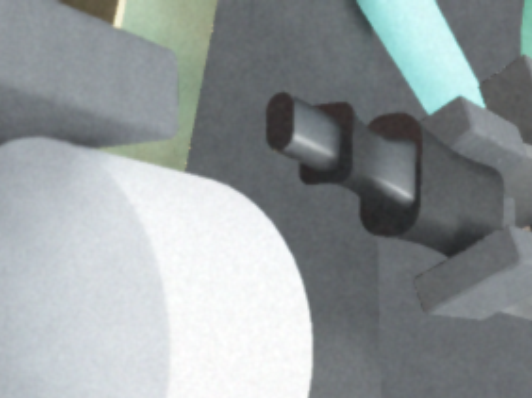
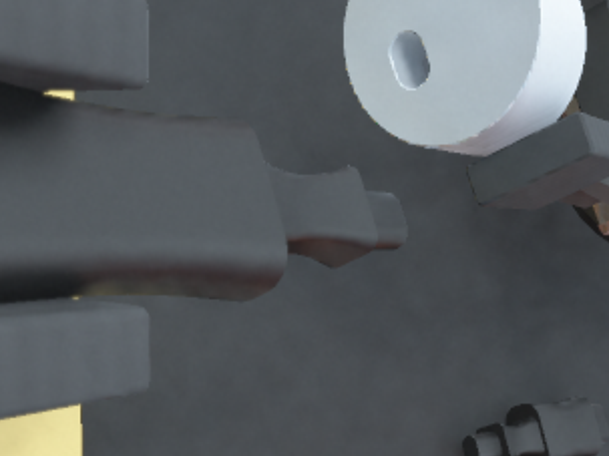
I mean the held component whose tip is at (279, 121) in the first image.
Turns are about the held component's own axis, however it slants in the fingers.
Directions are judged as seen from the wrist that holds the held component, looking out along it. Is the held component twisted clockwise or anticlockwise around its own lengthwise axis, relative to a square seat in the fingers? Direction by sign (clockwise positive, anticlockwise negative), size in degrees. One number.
-23.7
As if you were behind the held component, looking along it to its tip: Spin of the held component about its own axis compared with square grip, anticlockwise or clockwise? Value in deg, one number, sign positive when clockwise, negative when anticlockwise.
-23.7
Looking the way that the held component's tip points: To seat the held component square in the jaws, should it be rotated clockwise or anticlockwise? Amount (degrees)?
Clockwise, 23.7°
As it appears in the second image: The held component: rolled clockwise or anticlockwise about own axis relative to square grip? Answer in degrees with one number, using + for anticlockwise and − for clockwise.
23.7
